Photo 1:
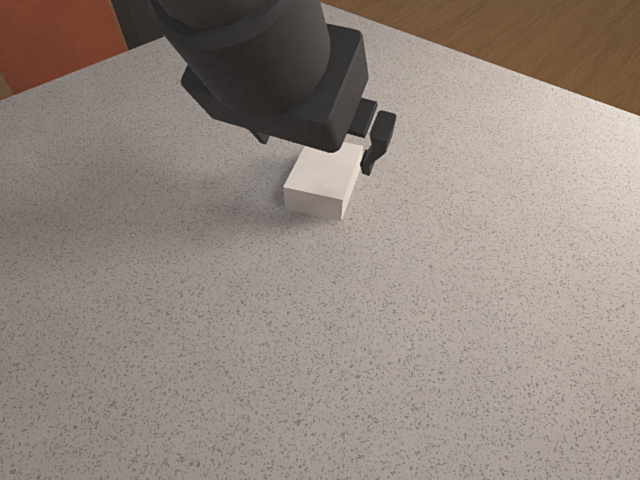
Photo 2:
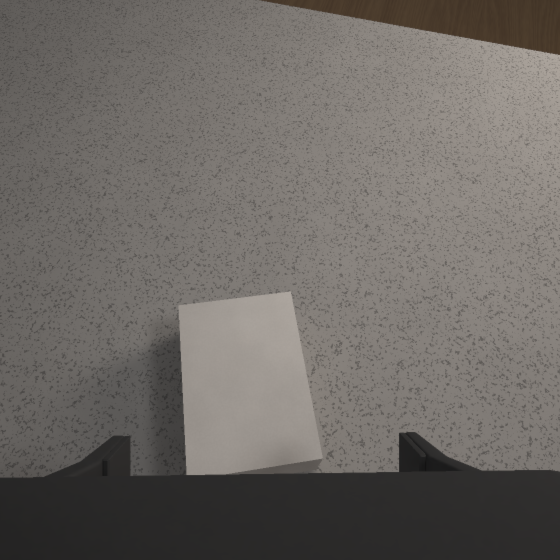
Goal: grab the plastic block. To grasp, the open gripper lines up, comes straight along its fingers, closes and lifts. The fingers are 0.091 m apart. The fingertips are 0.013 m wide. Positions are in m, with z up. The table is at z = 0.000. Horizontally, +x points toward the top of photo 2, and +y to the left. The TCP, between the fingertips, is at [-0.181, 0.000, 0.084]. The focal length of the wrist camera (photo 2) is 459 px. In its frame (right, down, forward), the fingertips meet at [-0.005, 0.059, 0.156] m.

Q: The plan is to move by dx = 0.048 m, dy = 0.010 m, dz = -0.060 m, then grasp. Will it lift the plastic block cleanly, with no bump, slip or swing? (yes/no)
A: yes

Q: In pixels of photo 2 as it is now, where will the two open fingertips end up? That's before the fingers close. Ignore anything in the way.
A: [157, 377] and [336, 375]

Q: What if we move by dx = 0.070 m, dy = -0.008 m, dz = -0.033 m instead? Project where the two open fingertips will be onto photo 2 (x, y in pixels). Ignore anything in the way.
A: [189, 314] and [378, 314]

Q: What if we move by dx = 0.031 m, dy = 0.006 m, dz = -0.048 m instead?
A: [154, 404] and [351, 402]

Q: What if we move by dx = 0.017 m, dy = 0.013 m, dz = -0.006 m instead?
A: [108, 408] and [354, 406]
